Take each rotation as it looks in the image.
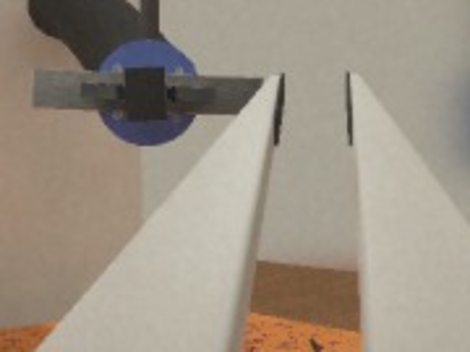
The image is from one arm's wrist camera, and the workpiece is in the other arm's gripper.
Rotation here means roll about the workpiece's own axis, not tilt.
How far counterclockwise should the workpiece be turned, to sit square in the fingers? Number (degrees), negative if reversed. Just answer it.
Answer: -5
